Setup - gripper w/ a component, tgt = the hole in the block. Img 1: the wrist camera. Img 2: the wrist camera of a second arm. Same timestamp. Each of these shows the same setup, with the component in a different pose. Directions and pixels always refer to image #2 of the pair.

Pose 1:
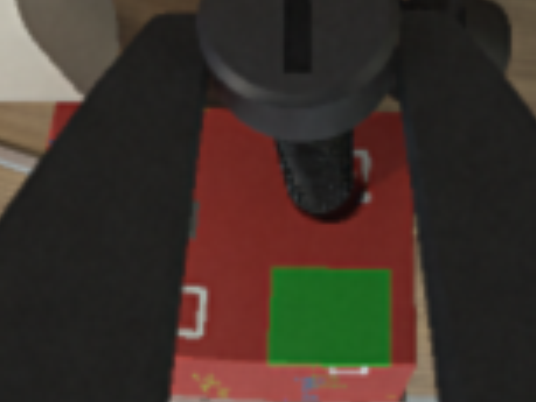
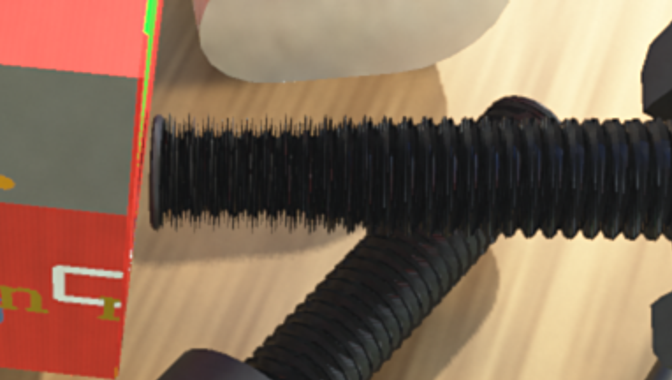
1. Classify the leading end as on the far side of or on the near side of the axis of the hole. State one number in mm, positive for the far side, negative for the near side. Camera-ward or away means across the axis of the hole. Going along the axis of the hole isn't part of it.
+1.1
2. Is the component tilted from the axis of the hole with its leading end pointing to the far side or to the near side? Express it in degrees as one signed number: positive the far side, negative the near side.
+3
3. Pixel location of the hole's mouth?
(138, 186)
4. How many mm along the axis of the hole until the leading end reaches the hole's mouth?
1.2 mm

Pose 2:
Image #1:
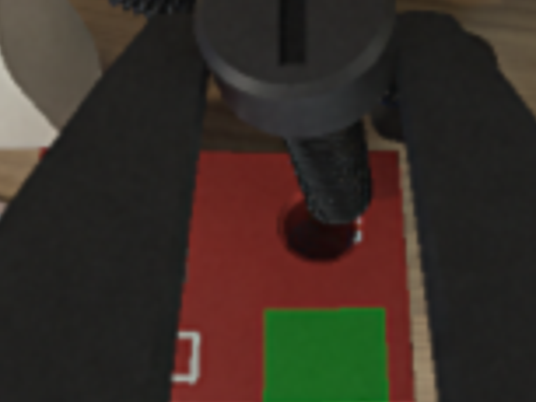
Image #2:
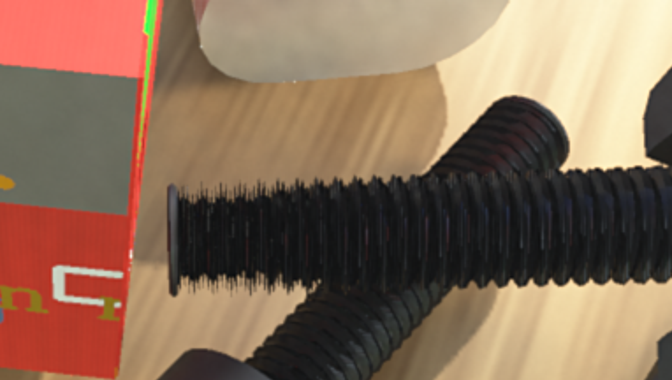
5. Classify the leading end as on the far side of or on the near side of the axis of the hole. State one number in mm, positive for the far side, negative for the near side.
+1.7
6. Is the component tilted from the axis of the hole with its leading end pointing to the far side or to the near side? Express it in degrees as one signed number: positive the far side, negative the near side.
+2
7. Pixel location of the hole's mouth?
(138, 186)
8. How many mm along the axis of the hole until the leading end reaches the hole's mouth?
3.6 mm

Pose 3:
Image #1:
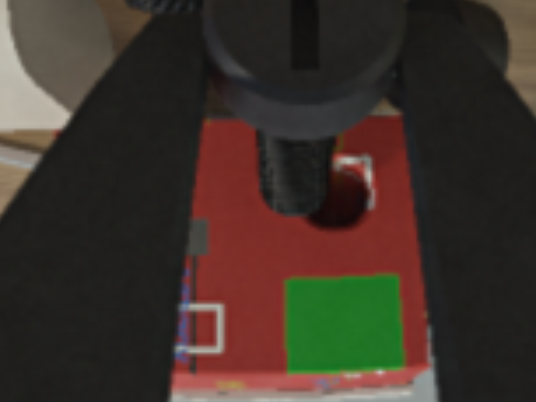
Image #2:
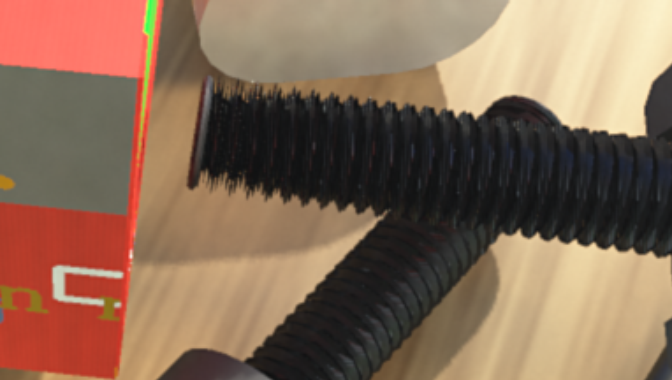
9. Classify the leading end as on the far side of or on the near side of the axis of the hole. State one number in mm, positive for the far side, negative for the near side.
+4.3
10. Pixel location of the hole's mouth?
(138, 186)
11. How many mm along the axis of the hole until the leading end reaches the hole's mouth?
5.1 mm

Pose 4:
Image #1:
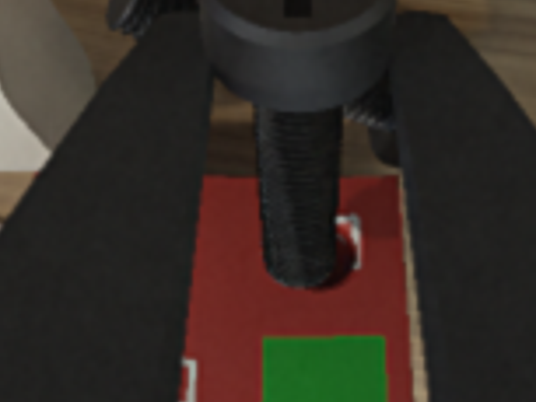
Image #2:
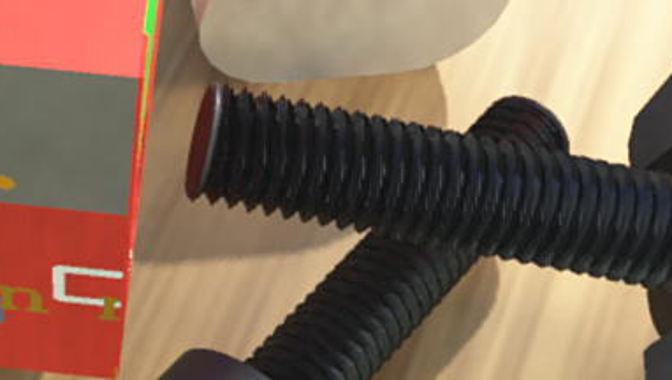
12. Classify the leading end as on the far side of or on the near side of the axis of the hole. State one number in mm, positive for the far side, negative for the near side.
-0.9
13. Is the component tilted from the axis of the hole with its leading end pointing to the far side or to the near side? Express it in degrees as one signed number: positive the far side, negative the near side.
-6
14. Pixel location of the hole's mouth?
(138, 186)
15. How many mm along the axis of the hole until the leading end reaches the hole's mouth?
5.4 mm

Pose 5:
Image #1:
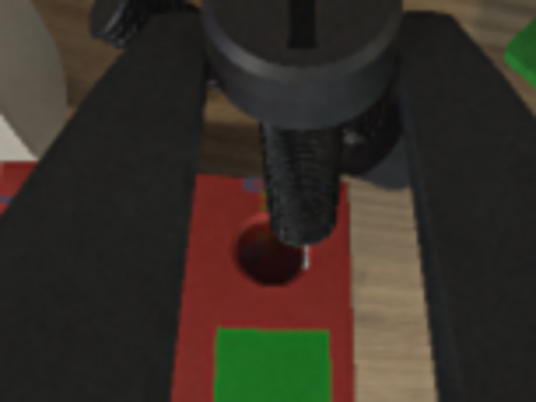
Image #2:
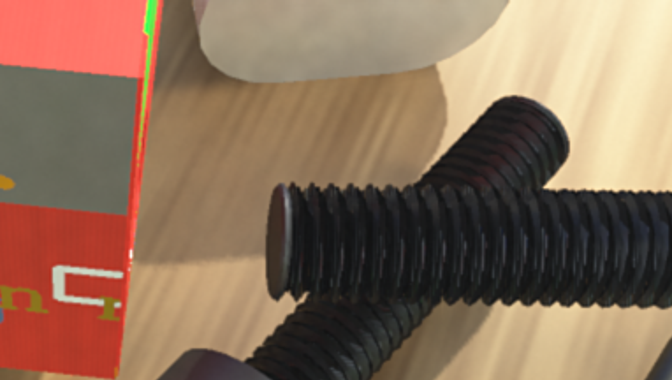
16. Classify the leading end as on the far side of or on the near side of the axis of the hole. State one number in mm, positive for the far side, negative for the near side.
-1.6
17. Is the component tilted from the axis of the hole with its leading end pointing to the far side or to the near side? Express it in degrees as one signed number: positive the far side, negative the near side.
-3
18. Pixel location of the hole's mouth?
(138, 186)
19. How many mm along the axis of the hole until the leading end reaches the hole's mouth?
13.9 mm

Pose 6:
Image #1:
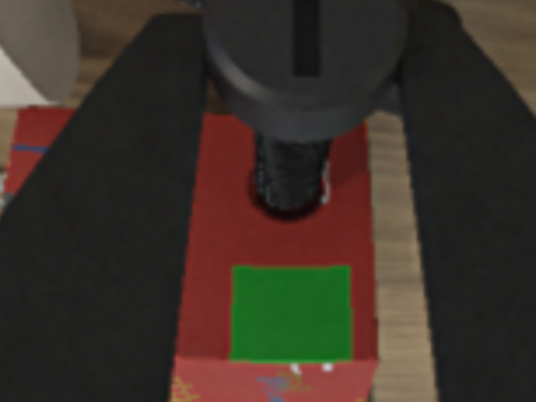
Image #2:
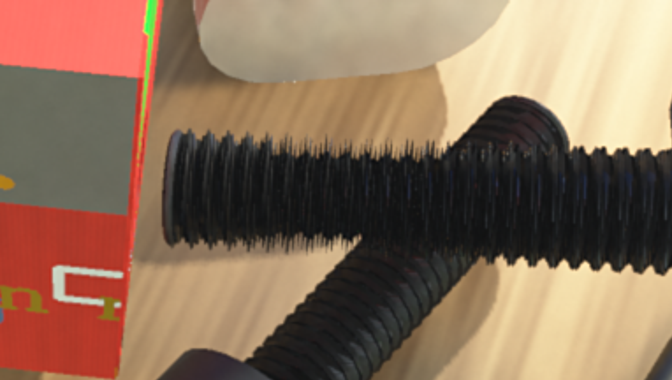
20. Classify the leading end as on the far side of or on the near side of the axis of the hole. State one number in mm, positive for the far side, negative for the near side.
+0.1
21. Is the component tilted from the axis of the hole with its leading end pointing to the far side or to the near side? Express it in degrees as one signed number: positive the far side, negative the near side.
+9
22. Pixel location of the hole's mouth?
(138, 186)
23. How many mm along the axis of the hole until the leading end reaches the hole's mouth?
3.2 mm
